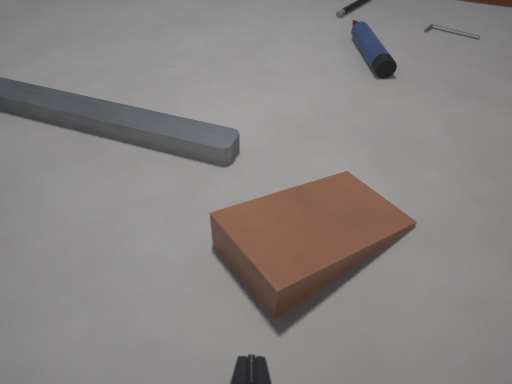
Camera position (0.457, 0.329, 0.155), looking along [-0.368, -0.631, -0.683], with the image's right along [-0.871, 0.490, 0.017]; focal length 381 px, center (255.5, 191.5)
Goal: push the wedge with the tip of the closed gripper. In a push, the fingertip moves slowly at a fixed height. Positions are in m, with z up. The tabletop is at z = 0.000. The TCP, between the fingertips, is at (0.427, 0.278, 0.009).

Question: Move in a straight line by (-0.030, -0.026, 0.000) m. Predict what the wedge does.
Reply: It slides along with almost no turn.

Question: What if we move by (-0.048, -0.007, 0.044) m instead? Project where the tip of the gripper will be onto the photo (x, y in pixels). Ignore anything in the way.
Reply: (362, 232)

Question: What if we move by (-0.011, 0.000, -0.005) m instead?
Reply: (276, 359)
